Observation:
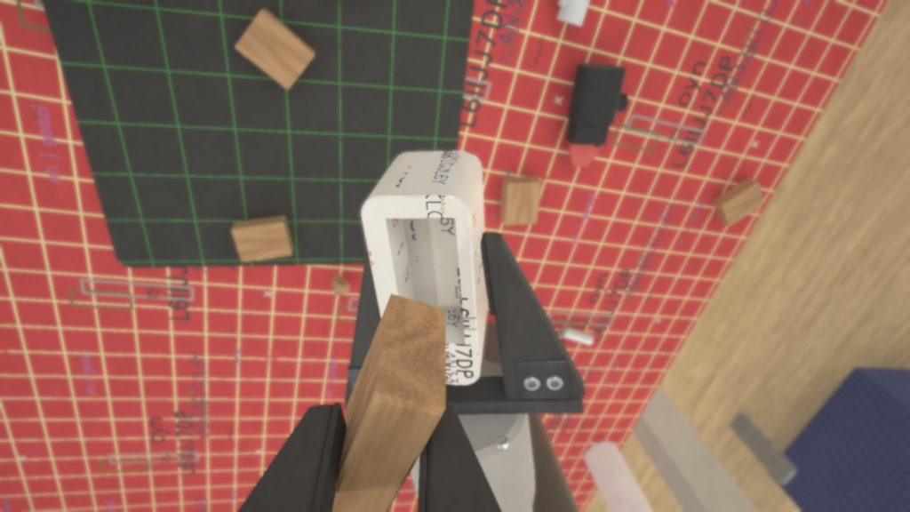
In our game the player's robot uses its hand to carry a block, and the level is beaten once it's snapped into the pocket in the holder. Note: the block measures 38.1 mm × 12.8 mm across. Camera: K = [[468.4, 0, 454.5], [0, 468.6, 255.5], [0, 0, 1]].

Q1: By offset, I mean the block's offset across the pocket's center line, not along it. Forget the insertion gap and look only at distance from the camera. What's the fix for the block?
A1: Move it toward the camera.
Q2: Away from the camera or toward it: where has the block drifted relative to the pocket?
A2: Away from it
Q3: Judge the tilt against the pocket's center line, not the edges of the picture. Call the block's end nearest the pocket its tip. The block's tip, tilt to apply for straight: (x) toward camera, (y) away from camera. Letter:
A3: x
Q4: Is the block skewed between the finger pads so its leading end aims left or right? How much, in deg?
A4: 0 deg
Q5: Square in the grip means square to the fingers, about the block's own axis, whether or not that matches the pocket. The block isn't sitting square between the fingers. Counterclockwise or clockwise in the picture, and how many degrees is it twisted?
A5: Clockwise, 21°
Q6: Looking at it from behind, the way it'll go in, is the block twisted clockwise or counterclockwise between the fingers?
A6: clockwise
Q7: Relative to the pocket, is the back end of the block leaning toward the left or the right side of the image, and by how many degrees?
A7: Toward the right side, 8 degrees
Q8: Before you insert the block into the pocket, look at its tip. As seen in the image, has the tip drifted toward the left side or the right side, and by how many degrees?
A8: The left side, 8 degrees
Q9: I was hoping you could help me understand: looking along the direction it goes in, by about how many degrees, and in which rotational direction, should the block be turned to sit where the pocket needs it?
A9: 25° counterclockwise
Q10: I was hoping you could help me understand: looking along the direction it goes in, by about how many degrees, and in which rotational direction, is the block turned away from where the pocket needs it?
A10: 25° clockwise
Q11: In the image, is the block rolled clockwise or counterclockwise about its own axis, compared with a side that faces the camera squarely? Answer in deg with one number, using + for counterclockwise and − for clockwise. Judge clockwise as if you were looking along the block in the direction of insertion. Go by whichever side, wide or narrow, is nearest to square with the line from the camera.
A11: -12
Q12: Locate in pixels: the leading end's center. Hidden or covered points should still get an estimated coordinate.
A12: [393, 357]
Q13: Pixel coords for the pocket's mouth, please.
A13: [428, 285]
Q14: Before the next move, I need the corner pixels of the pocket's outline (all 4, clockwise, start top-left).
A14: [385, 218], [455, 217], [465, 344], [405, 341]
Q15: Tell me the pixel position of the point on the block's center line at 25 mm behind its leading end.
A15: [381, 446]
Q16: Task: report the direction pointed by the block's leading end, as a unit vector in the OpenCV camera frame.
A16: [-0.02, -0.53, 0.85]
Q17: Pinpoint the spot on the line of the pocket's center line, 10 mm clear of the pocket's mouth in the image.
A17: [421, 306]
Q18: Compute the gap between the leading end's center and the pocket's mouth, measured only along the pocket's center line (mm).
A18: 29.8 mm
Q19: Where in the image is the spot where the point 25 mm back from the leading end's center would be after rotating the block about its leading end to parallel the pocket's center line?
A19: [362, 445]
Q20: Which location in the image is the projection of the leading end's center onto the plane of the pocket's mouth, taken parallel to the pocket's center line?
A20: [418, 287]
